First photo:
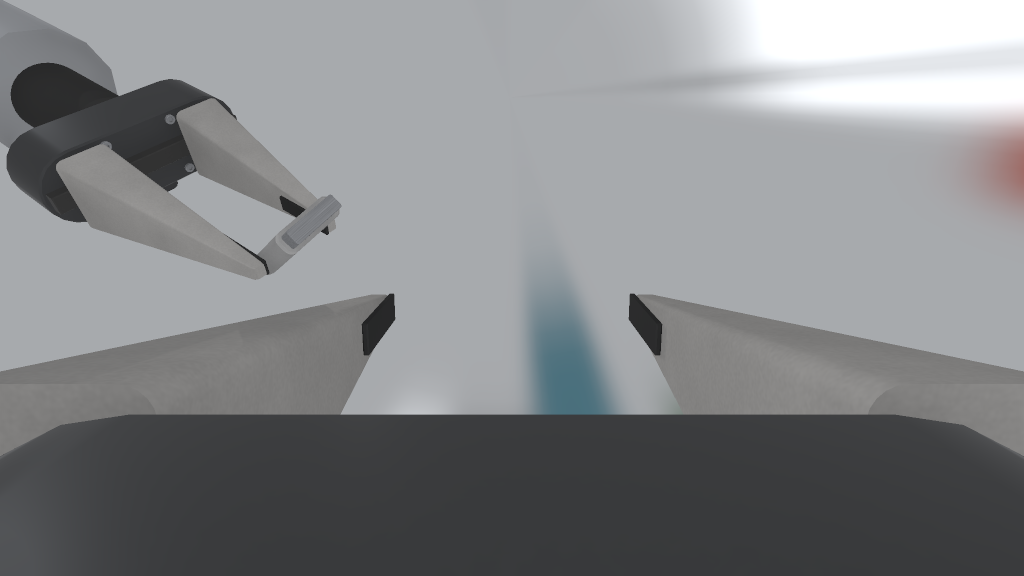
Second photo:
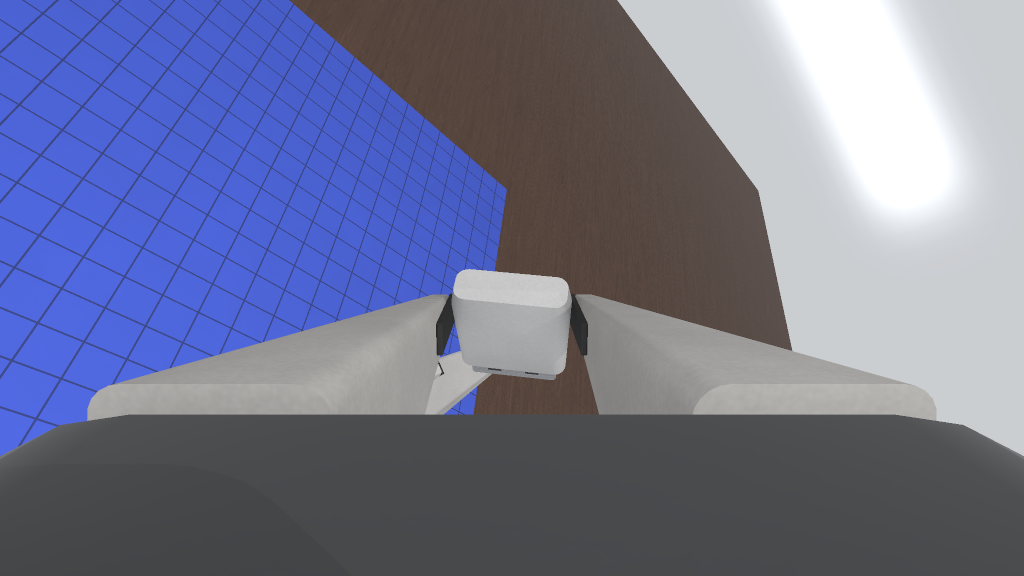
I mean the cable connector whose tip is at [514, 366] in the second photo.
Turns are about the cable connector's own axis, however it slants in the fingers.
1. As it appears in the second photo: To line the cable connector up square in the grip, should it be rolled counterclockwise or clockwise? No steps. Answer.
Counterclockwise

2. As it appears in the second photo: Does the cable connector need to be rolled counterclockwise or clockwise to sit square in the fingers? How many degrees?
8° counterclockwise

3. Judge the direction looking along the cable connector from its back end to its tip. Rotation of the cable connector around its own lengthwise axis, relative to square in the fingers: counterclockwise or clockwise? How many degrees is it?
8° clockwise
